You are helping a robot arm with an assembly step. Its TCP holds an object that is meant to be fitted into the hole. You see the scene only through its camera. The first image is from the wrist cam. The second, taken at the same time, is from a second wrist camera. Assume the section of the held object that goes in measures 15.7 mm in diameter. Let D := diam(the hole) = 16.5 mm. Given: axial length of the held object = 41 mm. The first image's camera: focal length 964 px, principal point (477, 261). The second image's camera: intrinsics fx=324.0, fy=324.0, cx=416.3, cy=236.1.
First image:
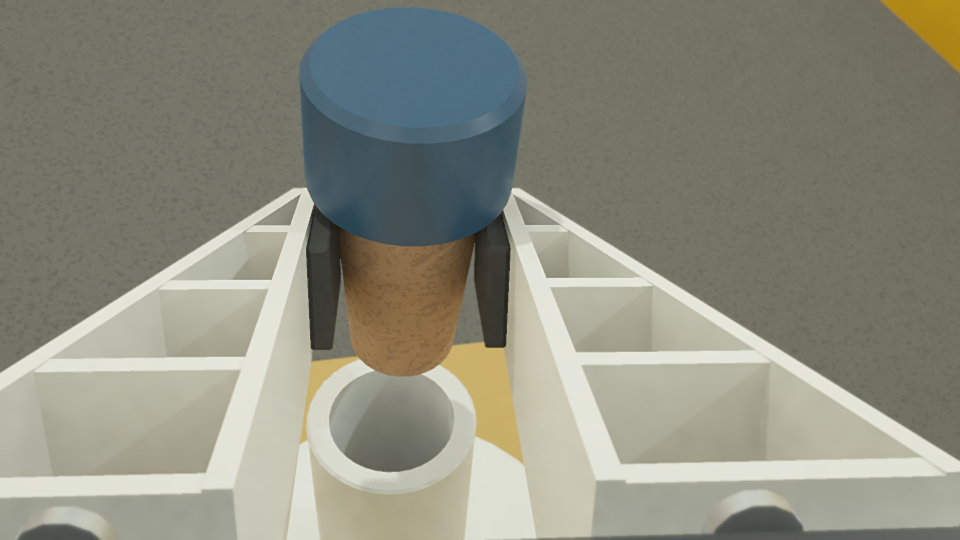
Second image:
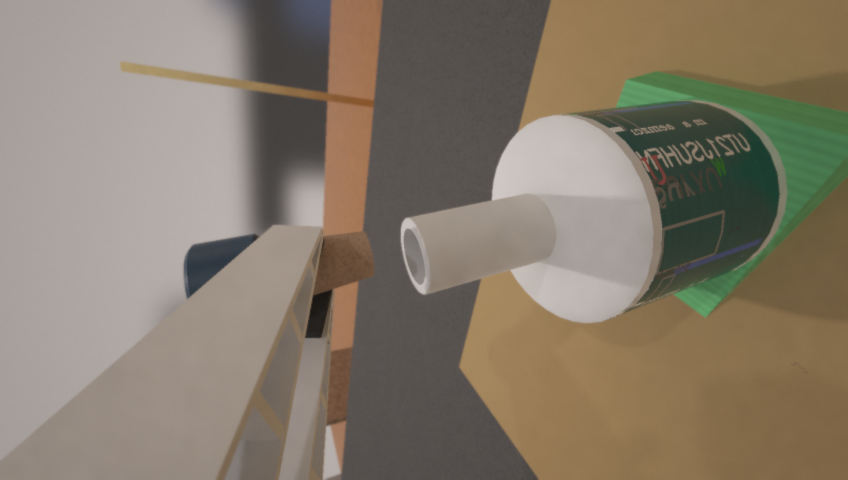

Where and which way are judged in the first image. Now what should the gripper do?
Move the object 1.3 mm left and 3.9 mm closer to the camera. Then slide it straight in.
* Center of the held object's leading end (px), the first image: (402, 335)
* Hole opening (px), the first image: (392, 418)
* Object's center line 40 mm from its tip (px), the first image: (414, 69)
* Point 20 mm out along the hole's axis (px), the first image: (391, 318)
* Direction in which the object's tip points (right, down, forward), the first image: [-0.09, 0.70, 0.71]
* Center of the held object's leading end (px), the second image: (367, 253)
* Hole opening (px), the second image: (413, 256)
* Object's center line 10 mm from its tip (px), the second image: (331, 261)
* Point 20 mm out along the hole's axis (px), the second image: (343, 273)
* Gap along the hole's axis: 12.2 mm
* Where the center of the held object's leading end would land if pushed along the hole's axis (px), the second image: (408, 244)
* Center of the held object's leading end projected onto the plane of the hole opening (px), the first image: (401, 394)
